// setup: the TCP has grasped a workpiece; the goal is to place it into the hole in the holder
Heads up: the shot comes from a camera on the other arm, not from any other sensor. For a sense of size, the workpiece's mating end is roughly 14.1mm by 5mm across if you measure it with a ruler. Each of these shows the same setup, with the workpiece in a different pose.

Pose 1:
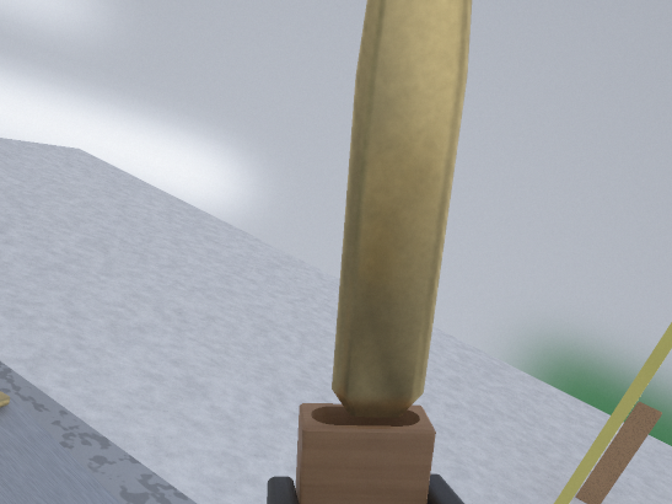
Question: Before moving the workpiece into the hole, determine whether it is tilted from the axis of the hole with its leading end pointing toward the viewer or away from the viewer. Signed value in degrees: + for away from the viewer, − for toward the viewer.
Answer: 2.1
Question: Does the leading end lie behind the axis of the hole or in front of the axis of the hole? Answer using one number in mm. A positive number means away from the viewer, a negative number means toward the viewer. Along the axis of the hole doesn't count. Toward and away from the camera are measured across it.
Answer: 0.9
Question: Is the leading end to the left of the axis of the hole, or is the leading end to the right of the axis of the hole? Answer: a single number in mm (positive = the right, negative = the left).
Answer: 1.5
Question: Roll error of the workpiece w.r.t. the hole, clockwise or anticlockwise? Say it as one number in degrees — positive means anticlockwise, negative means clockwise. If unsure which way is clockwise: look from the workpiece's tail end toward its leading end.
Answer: 0.0
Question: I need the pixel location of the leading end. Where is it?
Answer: (374, 413)
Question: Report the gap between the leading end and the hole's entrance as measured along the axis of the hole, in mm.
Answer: 0.2 mm

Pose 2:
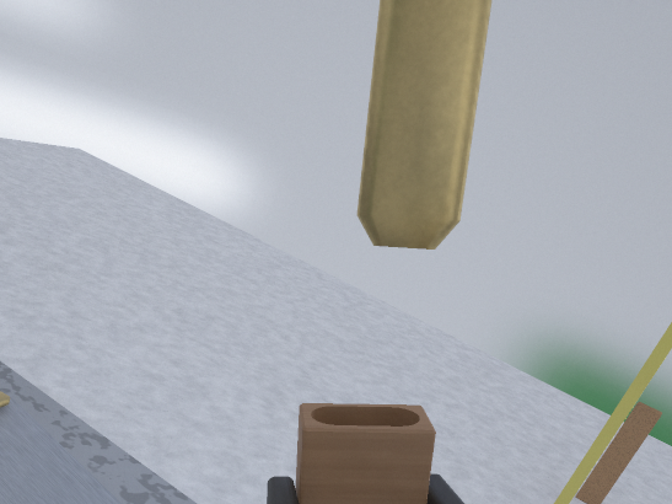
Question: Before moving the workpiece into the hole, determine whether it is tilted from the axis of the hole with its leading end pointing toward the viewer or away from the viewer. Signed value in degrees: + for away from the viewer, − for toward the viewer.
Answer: -9.2
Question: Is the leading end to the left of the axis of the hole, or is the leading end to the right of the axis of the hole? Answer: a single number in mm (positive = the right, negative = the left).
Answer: 3.3
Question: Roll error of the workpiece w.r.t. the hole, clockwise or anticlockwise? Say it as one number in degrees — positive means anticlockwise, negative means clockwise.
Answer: -12.0
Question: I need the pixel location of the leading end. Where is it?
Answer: (403, 247)
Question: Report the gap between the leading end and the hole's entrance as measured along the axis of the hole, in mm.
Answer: 25.9 mm

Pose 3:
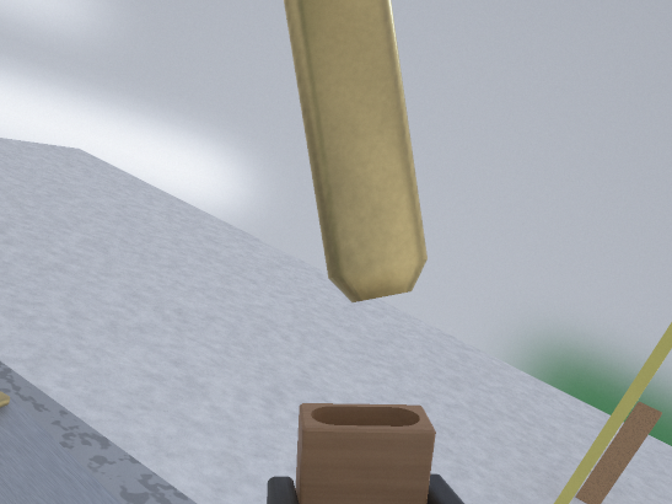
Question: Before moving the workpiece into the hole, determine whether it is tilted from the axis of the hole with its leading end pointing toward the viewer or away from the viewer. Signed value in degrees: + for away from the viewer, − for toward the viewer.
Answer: -13.5
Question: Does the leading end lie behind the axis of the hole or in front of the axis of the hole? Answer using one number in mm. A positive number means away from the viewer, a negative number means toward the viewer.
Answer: -1.4
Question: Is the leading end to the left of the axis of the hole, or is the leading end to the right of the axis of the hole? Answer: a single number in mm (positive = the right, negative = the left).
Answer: 0.9
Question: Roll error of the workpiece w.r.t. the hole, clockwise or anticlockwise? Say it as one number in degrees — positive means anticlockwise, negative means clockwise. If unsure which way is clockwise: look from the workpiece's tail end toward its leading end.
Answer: -1.0
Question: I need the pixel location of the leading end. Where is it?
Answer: (381, 297)
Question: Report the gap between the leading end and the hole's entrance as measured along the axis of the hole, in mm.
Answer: 19.1 mm

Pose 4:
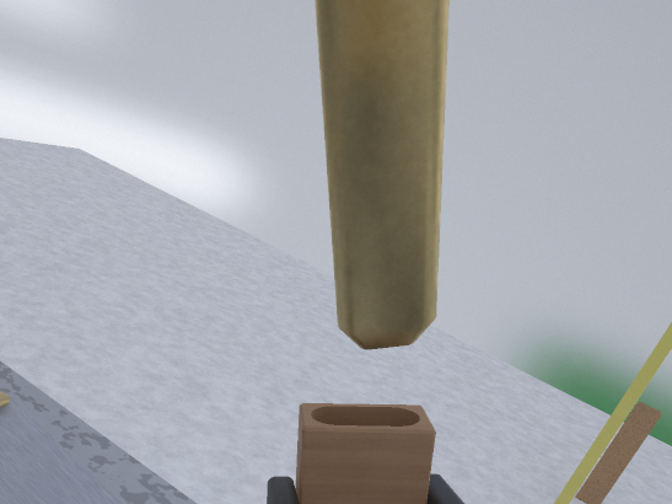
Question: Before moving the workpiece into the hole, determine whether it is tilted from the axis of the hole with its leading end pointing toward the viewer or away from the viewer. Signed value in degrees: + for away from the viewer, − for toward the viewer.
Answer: 21.1
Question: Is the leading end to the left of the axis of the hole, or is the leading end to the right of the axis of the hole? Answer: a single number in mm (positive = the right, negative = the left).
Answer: 2.2
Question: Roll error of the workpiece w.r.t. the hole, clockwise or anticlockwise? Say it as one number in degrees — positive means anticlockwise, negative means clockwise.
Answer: -0.8
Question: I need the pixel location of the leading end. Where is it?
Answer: (386, 341)
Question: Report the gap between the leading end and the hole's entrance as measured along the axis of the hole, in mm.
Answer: 12.1 mm

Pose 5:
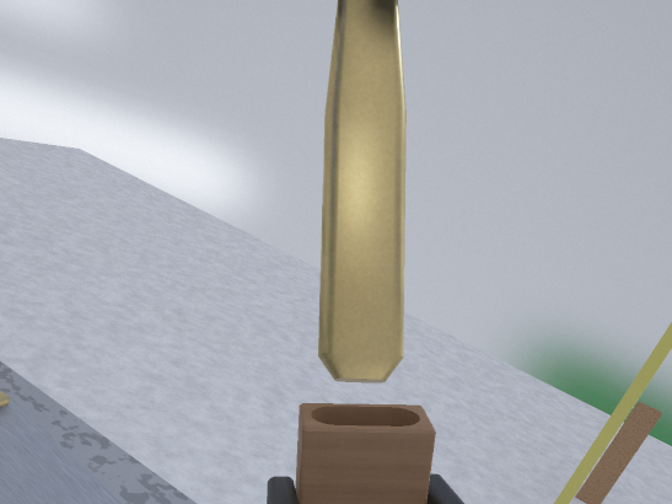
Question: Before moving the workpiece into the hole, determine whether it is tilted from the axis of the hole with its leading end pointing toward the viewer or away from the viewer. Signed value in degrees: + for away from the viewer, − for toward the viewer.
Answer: -31.7
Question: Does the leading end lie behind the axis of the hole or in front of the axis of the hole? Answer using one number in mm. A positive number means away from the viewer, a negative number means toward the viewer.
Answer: 8.9
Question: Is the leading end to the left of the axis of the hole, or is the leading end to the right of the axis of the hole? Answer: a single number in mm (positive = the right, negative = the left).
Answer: -1.3
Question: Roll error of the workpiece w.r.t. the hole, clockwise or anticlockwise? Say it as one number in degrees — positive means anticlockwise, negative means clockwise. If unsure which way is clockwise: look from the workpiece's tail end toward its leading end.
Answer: 1.0
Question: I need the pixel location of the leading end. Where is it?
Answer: (359, 380)
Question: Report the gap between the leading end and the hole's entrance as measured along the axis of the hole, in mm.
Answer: 2.6 mm

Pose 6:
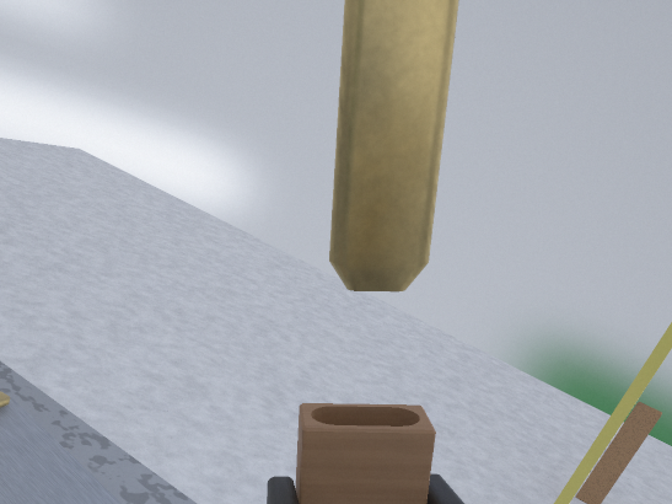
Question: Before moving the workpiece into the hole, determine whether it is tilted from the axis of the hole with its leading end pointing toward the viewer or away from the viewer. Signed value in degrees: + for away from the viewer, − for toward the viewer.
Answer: 0.0
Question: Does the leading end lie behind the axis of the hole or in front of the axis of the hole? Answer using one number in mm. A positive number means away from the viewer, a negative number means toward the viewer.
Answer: 0.0
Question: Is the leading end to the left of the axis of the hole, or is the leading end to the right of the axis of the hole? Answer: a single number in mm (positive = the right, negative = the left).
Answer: 0.0
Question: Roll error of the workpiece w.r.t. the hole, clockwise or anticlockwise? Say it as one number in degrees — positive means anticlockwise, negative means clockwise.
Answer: 0.0
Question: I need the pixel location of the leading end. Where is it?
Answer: (376, 289)
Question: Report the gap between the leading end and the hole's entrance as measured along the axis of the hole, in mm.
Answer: 19.9 mm
